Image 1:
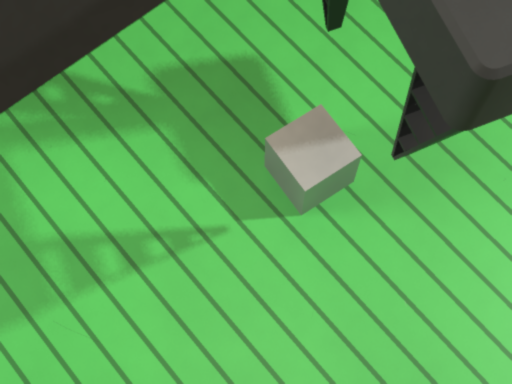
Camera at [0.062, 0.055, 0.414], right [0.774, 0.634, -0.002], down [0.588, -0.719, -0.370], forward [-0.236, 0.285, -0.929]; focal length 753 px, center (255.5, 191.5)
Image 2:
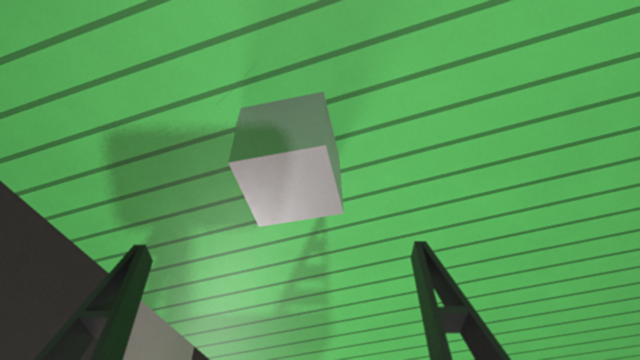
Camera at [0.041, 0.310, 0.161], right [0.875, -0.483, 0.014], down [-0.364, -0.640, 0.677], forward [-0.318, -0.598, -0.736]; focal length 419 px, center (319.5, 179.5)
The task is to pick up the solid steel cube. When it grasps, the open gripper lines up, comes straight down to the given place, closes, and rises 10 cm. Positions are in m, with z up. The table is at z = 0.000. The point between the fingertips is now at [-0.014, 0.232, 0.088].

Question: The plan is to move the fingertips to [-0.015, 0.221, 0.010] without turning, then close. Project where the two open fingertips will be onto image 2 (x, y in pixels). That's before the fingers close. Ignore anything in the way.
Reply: [217, 121] and [387, 119]

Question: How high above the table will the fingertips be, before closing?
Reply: 0.010 m

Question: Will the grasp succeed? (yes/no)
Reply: yes

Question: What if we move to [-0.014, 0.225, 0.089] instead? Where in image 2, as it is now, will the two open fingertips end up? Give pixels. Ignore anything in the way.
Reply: [165, 267] and [420, 263]

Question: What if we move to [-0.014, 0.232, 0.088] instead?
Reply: [148, 253] and [410, 250]

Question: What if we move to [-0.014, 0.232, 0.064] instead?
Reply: [170, 194] and [399, 191]

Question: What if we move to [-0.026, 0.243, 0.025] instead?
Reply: [150, 114] and [342, 112]
